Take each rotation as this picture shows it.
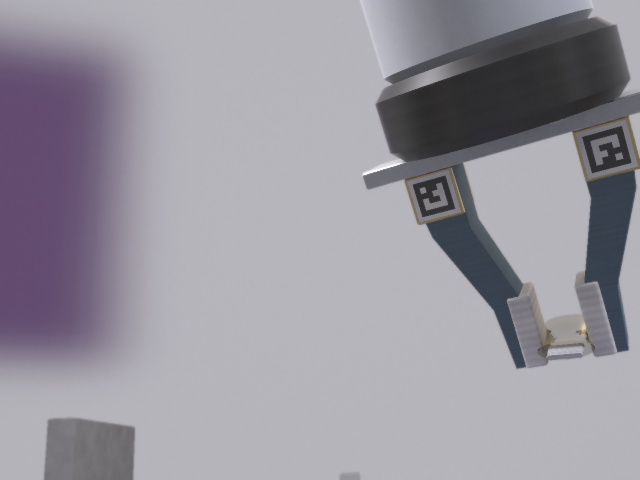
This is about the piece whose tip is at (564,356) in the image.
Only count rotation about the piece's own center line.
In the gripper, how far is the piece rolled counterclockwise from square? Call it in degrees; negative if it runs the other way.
-5
